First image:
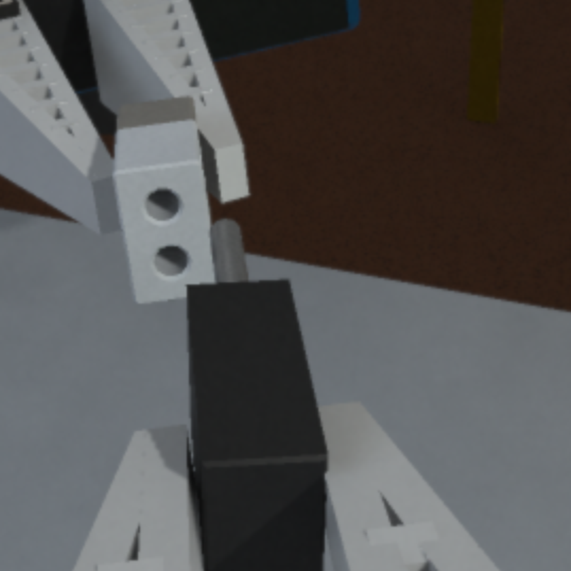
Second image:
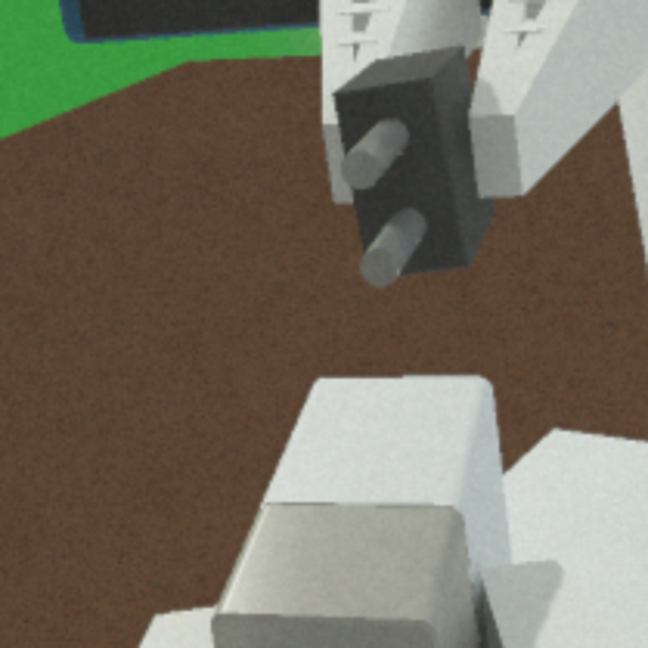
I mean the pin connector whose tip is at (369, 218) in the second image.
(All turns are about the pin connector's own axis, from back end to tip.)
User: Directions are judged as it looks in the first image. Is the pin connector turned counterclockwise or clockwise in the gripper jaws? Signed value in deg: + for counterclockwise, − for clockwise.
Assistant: -6
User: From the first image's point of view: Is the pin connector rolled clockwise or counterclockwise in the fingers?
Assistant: Clockwise
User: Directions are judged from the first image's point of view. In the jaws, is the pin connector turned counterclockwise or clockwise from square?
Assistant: Clockwise
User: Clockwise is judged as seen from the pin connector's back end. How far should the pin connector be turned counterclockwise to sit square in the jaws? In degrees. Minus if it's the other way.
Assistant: 6
